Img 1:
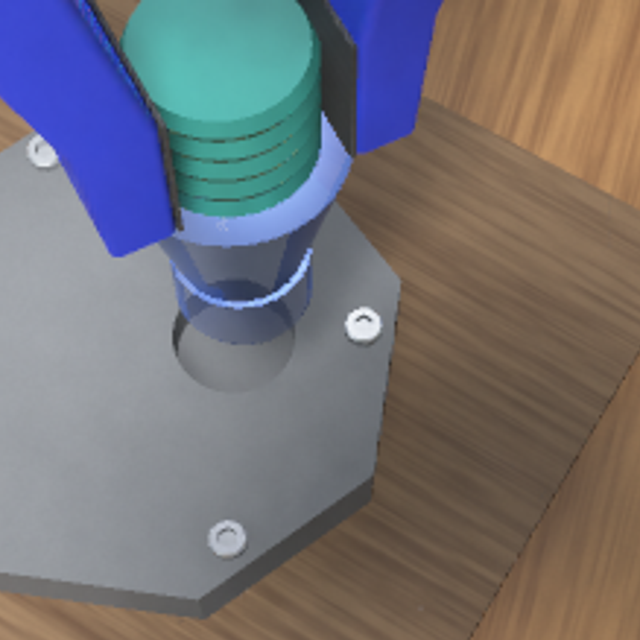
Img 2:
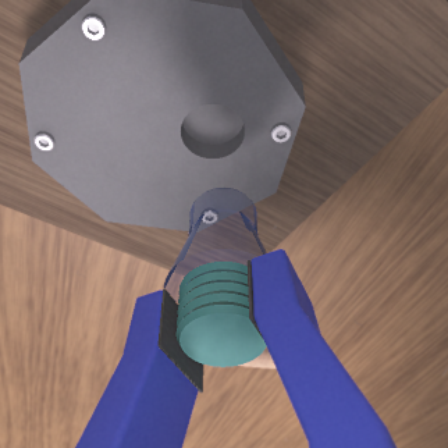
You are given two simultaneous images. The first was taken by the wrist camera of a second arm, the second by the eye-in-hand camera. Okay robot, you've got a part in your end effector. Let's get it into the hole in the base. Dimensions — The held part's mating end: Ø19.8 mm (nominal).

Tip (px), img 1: (244, 288)
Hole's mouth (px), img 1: (234, 335)
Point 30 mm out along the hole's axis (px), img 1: (219, 241)
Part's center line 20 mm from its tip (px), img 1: (235, 201)
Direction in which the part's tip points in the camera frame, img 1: [-0.01, 0.30, 0.95]
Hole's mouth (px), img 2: (212, 132)
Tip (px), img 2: (223, 213)
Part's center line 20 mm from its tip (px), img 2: (223, 260)
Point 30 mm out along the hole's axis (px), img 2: (211, 200)
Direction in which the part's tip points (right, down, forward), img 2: [0.02, -0.78, 0.63]
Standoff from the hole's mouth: 28.6 mm
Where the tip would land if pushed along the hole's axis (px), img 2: (223, 150)
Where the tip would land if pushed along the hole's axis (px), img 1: (255, 372)
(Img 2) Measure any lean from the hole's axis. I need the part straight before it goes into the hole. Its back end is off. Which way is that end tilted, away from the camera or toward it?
Toward the camera.
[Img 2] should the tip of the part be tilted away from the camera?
no
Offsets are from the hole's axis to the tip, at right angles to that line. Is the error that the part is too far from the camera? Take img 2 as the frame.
Yes
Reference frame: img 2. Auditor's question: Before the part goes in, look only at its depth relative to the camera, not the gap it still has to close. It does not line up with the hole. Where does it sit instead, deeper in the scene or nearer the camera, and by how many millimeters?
Deeper in the scene, 6.7 mm
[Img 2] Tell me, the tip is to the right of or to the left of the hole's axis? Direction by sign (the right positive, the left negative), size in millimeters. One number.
3.5
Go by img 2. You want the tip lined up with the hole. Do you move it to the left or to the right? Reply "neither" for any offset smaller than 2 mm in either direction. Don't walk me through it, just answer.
Left
